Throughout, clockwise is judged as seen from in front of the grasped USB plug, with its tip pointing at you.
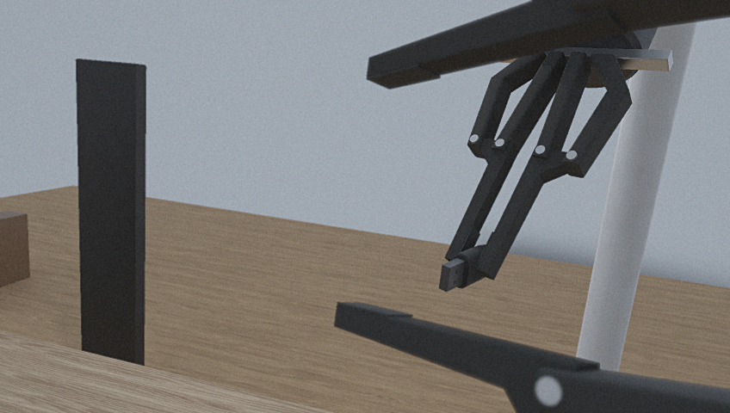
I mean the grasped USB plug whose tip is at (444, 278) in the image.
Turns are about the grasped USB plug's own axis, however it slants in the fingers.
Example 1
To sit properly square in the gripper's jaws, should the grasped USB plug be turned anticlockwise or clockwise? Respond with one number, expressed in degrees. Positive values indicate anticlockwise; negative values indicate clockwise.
2.7
